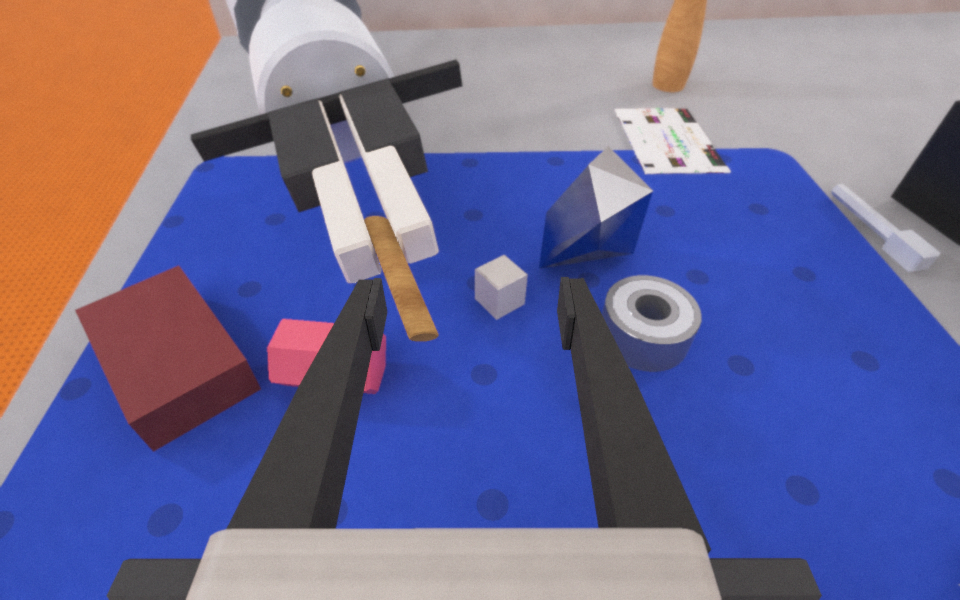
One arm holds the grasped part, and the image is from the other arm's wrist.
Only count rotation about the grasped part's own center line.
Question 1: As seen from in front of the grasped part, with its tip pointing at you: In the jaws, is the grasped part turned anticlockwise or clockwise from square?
Clockwise
